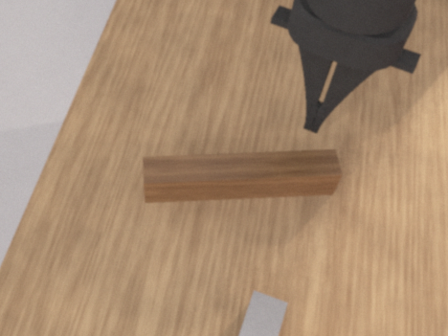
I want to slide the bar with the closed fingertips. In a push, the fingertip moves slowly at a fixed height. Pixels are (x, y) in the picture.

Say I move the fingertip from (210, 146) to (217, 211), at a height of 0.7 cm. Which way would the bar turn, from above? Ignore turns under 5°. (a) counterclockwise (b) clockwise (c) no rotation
a

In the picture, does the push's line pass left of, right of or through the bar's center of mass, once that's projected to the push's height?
Left of it
